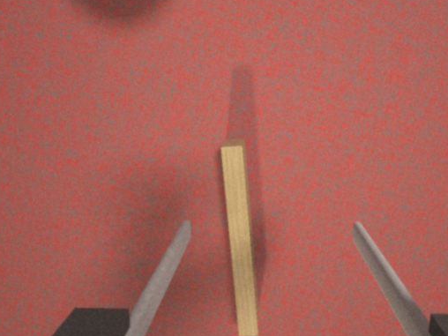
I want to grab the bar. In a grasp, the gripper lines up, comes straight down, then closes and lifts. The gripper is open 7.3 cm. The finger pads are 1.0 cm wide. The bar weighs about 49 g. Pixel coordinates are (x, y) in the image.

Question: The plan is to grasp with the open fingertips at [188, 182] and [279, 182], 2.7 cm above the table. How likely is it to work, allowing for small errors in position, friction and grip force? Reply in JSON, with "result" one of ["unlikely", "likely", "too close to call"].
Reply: {"result": "likely"}
